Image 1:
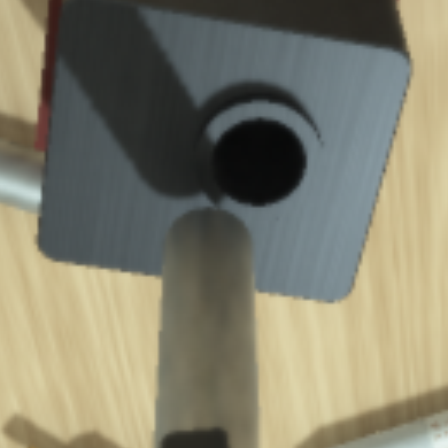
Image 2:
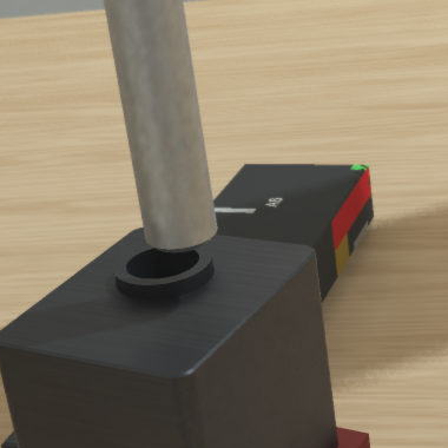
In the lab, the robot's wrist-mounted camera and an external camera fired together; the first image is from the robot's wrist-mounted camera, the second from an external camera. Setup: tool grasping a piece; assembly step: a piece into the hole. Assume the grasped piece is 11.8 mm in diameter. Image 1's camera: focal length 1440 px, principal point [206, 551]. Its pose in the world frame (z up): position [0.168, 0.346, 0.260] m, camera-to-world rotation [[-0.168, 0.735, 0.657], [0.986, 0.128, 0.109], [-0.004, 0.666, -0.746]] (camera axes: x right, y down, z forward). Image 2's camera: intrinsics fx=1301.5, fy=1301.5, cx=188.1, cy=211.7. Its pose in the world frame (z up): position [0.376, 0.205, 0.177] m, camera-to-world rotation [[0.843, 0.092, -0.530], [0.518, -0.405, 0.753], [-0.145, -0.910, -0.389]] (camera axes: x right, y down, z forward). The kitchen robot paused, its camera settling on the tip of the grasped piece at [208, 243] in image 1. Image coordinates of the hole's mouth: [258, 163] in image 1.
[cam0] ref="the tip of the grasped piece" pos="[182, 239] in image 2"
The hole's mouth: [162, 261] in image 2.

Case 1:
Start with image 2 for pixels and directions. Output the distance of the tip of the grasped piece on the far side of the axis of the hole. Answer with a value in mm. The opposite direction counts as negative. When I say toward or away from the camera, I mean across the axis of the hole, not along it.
-9

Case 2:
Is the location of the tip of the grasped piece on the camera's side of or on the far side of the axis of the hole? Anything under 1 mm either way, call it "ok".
Camera's side

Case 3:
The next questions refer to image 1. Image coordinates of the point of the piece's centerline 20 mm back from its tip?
[207, 326]

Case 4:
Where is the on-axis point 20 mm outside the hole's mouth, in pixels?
[262, 238]

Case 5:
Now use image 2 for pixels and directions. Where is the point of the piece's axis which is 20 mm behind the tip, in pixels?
[163, 124]

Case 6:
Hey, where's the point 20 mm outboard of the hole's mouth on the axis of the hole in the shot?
[144, 153]

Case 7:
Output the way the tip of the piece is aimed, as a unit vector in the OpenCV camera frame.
[0.15, 0.91, 0.39]

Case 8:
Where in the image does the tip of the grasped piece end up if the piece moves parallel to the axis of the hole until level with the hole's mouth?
[189, 281]

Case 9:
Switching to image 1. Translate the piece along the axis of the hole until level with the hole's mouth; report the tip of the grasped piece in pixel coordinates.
[208, 214]

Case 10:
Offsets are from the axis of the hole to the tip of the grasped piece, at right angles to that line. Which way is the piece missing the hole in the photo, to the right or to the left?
It's missing it to the left.

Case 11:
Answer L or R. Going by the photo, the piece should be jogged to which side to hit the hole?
R
